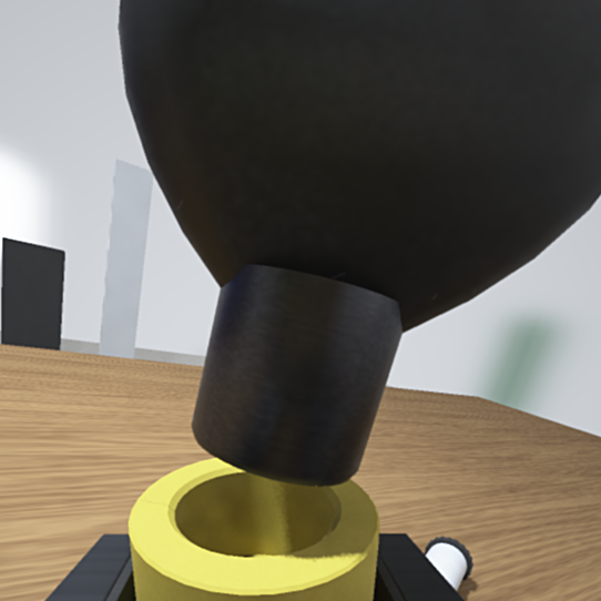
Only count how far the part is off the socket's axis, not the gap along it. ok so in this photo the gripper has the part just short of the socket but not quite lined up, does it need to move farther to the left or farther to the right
farther to the left
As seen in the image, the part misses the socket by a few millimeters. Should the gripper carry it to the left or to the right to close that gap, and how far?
To the left, 2.9 mm
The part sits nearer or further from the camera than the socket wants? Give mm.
Nearer, 1.7 mm.
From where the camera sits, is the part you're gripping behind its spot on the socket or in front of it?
In front
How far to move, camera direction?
1.7 mm away from the camera.
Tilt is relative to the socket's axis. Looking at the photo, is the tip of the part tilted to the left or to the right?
To the left.
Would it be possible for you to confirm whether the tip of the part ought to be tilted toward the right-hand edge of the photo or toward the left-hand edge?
It ought to be tilted toward the right-hand edge.
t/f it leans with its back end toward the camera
false
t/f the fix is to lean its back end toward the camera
true
